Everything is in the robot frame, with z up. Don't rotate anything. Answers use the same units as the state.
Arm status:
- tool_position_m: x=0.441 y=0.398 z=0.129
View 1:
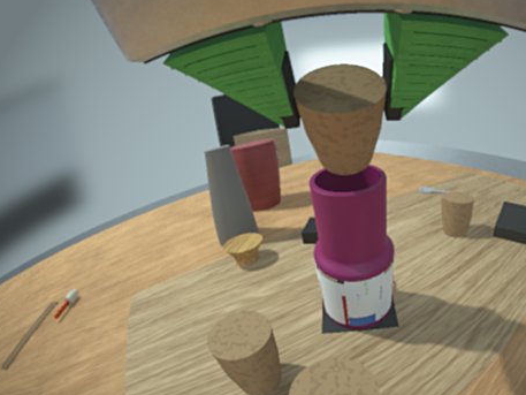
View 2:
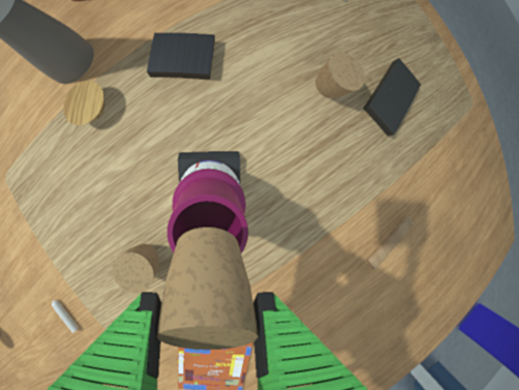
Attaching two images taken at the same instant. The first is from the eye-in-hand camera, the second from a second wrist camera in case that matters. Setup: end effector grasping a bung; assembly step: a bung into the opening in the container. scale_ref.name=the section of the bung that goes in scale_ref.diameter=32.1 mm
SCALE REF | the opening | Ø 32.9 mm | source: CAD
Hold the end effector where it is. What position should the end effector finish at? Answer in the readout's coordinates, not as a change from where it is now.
x=0.441 y=0.398 z=0.129
